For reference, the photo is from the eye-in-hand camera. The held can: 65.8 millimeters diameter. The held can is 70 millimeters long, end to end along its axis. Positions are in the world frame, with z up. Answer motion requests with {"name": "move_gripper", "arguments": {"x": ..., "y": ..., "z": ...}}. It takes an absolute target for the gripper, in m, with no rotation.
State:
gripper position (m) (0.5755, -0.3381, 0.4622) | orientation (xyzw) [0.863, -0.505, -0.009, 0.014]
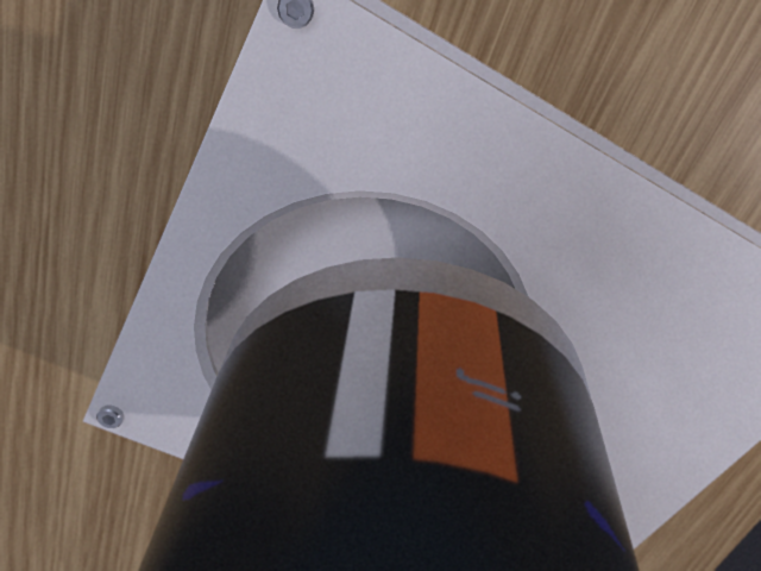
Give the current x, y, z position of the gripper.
(0.5755, -0.3381, 0.4622)
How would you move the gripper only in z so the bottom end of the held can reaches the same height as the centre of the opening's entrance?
{"name": "move_gripper", "arguments": {"x": 0.5755, "y": -0.3381, "z": 0.4362}}
